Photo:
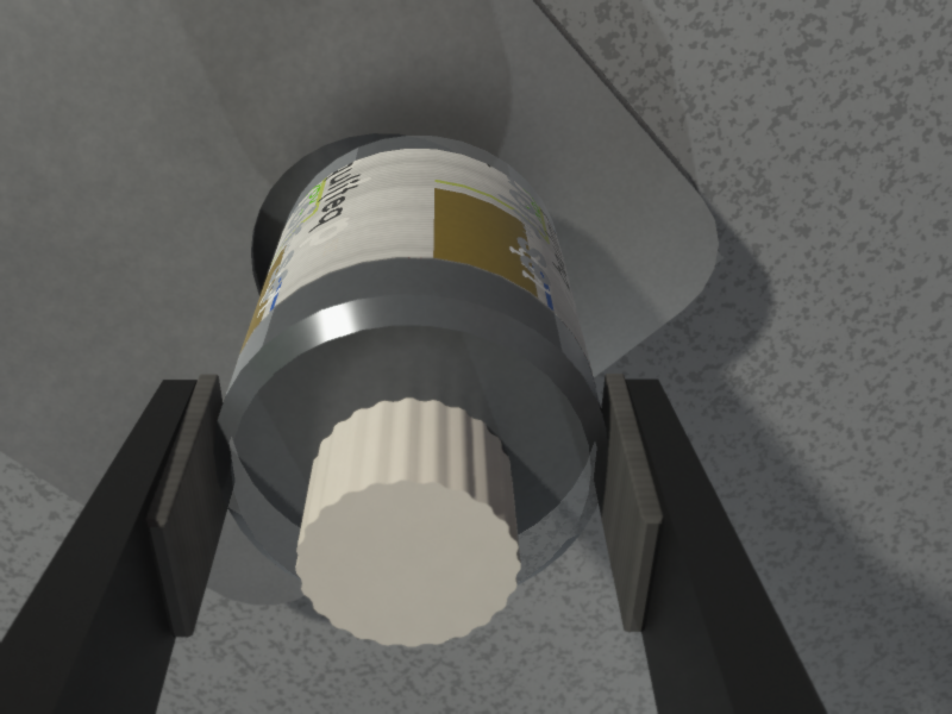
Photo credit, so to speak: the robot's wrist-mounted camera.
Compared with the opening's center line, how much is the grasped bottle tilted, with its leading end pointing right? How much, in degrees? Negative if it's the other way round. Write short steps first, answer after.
Leading end at (421, 265)
50 mm back along its center line: (411, 493)
If it were straight, that would be at (411, 493)
The difference has a component of 0.0 px left
At about 10.47 px/mm, that's 0.0 / 10.47 = 0.0 mm
Its rear end leans asin(0.0 / 50) = 0° that way
Final answer: 0

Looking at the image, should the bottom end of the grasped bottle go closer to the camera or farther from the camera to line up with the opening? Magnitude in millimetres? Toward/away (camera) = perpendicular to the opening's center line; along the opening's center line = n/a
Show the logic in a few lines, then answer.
Leading end at (421, 265), opening at (388, 265)
Gap along the axis ≈ 10.9 mm
Pushed straight in, it lands at (422, 234)
Its miss has a component of 34.7 px closer to the camera
Scale that way ≈ 6.02 px/mm
Offset = 34.7 / 6.02 = 5.8 mm
Final answer: 5.8 mm farther

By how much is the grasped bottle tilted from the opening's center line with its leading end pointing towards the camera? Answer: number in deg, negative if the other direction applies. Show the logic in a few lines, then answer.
If it were straight, the grasped bottle would be seen about 26° from end-on
It's seen about 26° from end-on
Its rear end leans 26 - 26 = 0°
Final answer: 0

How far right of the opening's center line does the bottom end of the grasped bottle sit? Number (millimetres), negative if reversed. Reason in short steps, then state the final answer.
Leading end at (421, 265), opening at (388, 265)
Gap along the axis ≈ 10.9 mm
Pushed straight in, it lands at (422, 234)
Its miss has a component of 32.0 px right
Scale that way ≈ 6.62 px/mm
Offset = 32.0 / 6.62 = 4.8 mm
Final answer: 4.8
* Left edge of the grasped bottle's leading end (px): (296, 254)
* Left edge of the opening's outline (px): (251, 254)
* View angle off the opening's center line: 26 deg
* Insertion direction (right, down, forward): [-0.03, -0.52, 0.86]
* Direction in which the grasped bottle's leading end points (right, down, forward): [-0.03, -0.52, 0.86]
